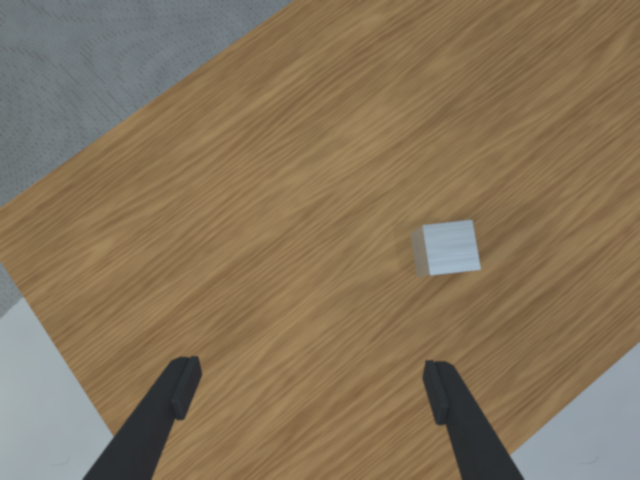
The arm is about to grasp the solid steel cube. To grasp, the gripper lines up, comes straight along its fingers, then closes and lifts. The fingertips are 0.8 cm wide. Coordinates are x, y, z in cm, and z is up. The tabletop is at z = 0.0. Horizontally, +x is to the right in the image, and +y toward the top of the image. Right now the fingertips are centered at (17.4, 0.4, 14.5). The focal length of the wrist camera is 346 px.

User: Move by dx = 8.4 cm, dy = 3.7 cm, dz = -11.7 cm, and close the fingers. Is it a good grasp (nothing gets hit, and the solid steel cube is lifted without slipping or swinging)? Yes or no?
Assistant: Yes

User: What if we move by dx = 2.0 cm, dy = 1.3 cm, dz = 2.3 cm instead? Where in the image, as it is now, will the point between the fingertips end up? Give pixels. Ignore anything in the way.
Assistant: (394, 329)

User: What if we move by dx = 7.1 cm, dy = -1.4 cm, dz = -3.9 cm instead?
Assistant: (492, 382)

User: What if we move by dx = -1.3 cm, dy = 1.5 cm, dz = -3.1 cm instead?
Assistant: (280, 309)

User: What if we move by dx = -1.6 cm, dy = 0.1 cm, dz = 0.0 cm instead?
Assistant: (257, 361)

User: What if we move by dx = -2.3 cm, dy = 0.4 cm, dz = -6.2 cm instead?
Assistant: (268, 327)

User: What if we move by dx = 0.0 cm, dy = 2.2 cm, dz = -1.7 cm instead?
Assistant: (313, 290)

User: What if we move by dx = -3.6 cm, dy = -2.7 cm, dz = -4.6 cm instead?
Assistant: (229, 408)

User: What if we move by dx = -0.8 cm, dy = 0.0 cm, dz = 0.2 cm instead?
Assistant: (283, 367)
